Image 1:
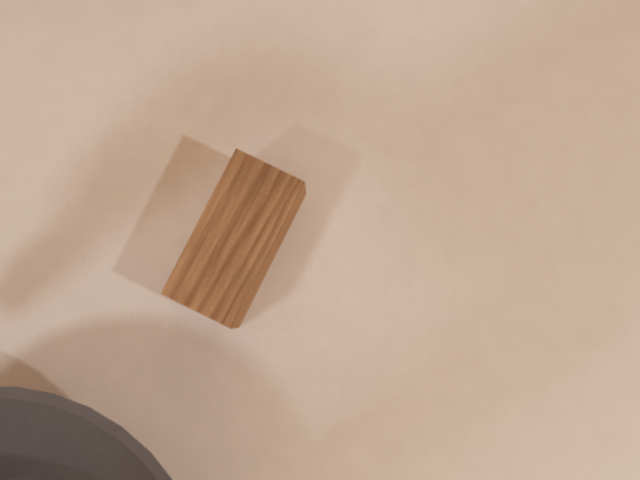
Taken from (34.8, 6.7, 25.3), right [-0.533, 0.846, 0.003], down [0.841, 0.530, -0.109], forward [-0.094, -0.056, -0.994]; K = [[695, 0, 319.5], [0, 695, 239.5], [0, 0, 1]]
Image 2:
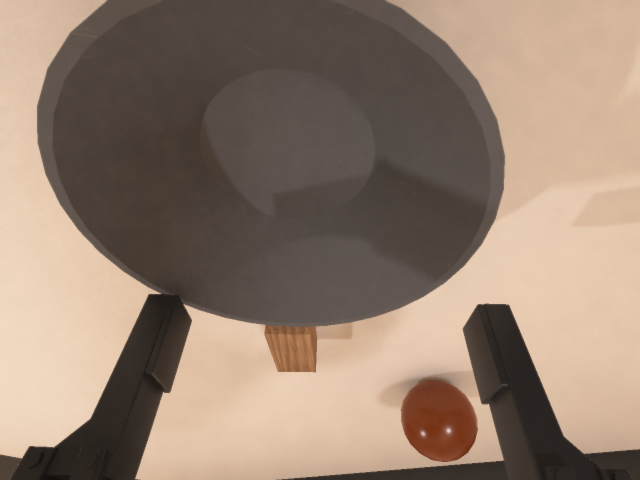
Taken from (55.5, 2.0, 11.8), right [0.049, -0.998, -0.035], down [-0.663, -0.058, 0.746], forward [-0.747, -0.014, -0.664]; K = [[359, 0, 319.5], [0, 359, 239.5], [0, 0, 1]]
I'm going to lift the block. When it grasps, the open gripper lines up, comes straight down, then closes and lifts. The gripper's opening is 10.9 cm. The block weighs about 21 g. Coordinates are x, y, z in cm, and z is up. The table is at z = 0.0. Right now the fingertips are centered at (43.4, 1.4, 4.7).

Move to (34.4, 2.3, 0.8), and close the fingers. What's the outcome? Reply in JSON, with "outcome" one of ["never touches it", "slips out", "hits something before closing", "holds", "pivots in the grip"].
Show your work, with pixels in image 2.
Open fingertips: (220, 327) and (389, 332)
Their height above the table: 0.8 cm
Way in: clear.
The fingers overlap it by 1.6 cm from their tips.
Width at the pads: 2.5 cm
Once gripped, the pads press on it head-on.
Weight: about 21 g
Center of mass: (293, 336), 0.3 cm horizontally from the middle of where it's gripped
The pads can hold that.
Answer: {"outcome": "holds"}

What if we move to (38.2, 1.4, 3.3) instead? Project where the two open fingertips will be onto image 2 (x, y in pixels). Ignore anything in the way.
(216, 335) and (426, 342)

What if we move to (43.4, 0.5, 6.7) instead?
(194, 359) and (507, 370)

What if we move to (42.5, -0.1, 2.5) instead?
(237, 277) and (483, 284)
